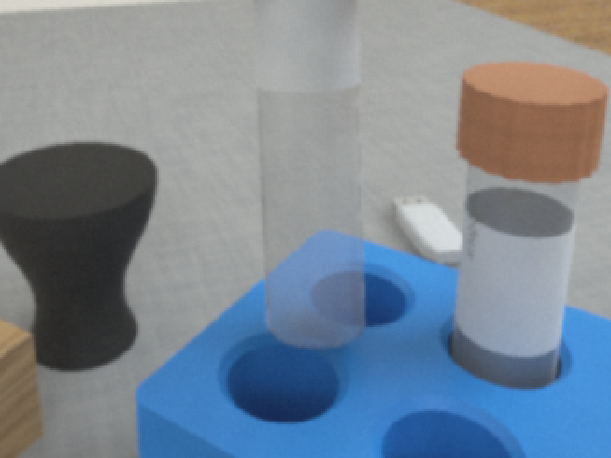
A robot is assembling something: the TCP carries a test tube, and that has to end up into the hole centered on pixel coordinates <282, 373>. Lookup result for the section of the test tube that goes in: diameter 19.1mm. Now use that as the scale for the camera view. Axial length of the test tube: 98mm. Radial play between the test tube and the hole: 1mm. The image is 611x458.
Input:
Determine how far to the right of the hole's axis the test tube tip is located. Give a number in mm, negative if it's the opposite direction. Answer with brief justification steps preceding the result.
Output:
Tip at (315, 326), hole at (282, 373)
Gap along the axis ≈ 3.6 mm
Pushed straight in, it lands at (315, 342)
Its miss has a component of 31.7 px to the right
Scale that way ≈ 5.24 px/mm
Offset = 31.7 / 5.24 = 6.0 mm
Answer: 6.0
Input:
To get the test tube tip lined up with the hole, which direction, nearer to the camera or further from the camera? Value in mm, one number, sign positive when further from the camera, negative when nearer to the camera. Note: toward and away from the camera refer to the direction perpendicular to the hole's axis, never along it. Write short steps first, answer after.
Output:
Tip at (315, 326), hole at (282, 373)
Gap along the axis ≈ 3.6 mm
Pushed straight in, it lands at (315, 342)
Its miss has a component of 33.5 px further from the camera
Scale that way ≈ 3.51 px/mm
Offset = 33.5 / 3.51 = 9.5 mm
Answer: -9.5
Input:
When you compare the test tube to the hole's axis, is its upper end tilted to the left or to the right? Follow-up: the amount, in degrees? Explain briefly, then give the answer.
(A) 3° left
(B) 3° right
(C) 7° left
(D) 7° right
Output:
Tip at (315, 326)
50 mm back along its center line: (307, 74)
If it were straight, that would be at (321, 84)
The difference has a component of 14.0 px to the left
At about 5.52 px/mm, that's 14.0 / 5.52 = 2.5 mm
Its upper end leans asin(2.5 / 50) = 3° that way, so its tip points to the right
Answer: A
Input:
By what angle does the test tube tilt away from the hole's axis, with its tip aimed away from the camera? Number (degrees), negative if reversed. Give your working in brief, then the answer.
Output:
If it were straight, the test tube would be seen about 54° from end-on
It's seen about 62° from end-on
Its upper end leans 62 - 54 = 8° further from the camera, so its tip points nearer to the camera
Answer: -8
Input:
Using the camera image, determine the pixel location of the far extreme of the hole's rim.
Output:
(284, 337)
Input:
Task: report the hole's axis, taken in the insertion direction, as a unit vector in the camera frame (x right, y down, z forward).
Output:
[0.01, 0.96, 0.28]
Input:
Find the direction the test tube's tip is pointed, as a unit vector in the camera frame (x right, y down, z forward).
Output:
[0.05, 0.99, 0.13]
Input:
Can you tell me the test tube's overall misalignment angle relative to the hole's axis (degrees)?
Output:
9°
